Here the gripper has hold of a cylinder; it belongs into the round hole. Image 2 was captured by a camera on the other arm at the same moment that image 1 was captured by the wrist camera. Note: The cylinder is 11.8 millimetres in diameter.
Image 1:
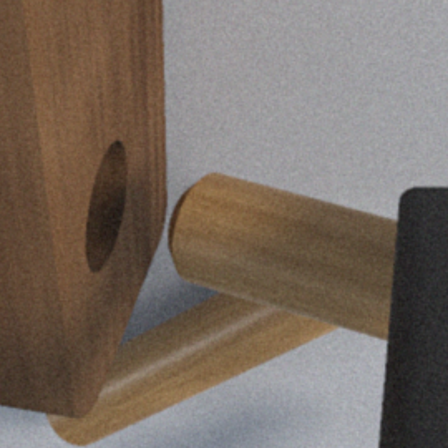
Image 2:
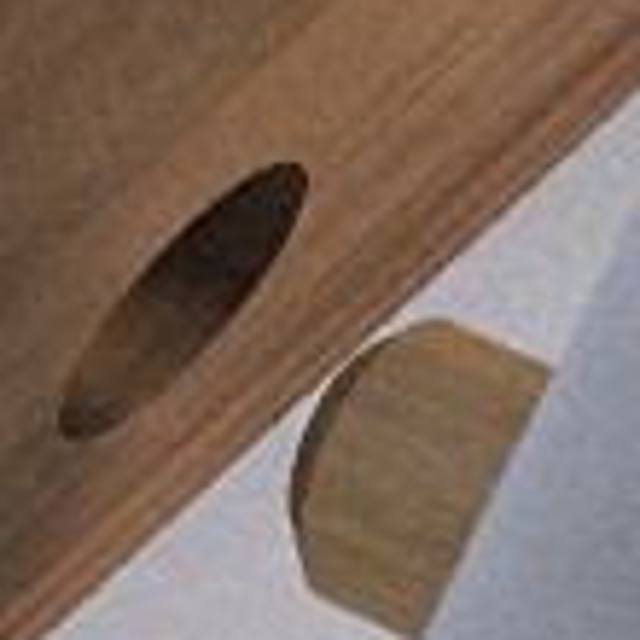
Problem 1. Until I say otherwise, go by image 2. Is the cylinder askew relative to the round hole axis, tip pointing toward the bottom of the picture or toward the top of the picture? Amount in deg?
down, 14.8°
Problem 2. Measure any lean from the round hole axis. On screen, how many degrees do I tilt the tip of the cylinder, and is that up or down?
14.8°, up
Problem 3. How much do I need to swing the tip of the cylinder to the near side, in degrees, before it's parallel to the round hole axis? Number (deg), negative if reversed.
+11.7
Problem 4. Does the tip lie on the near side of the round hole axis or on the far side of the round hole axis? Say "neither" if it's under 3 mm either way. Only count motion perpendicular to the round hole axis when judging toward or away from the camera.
neither
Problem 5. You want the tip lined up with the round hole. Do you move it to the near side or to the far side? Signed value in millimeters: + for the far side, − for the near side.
+0.2
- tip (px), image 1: (189, 223)
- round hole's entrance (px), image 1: (107, 206)
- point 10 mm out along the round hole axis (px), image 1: (202, 223)
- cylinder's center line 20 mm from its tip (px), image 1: (363, 272)
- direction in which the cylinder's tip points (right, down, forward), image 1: [-0.93, -0.25, 0.28]
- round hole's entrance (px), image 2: (184, 301)
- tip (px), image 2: (348, 442)
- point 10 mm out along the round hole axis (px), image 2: (373, 467)
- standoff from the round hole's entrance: 8.7 mm
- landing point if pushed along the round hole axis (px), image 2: (184, 298)
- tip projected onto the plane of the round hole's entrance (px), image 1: (106, 208)
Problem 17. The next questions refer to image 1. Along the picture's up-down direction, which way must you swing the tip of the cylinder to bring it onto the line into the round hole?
Downward
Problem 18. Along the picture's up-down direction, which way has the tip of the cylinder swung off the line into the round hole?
Upward
